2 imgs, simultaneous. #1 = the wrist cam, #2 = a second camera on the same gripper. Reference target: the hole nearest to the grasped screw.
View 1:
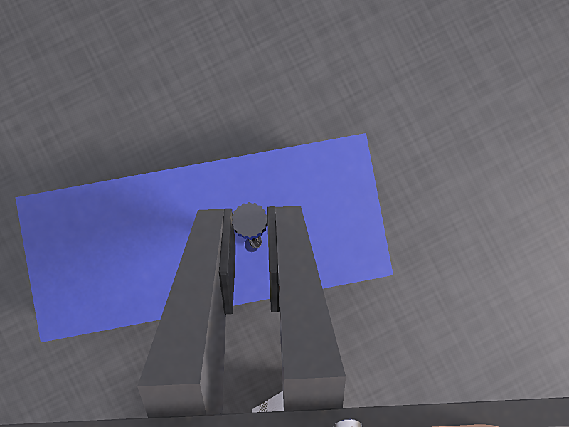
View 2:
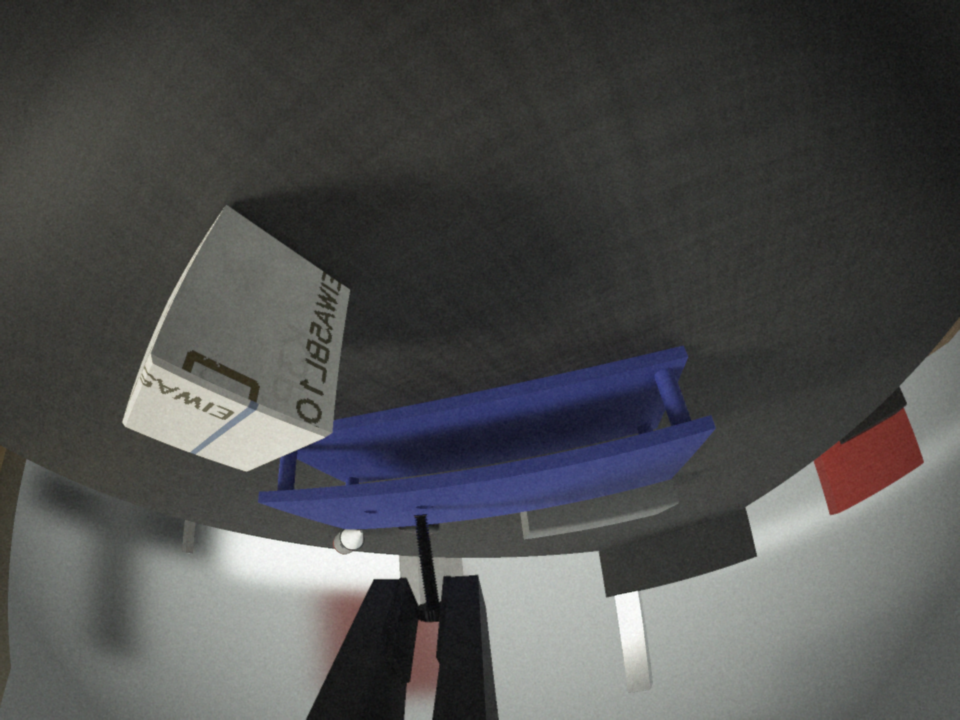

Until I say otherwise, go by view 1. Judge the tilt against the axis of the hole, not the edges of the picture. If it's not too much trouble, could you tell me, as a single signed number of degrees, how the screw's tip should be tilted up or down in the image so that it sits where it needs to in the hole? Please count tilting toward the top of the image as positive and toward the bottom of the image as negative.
+14°
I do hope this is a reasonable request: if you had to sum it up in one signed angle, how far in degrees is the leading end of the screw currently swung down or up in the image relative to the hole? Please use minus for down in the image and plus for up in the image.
-14°
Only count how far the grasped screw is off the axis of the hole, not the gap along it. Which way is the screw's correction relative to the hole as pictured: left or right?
Left
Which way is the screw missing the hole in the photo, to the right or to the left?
It's missing it to the right.
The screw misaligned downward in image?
No
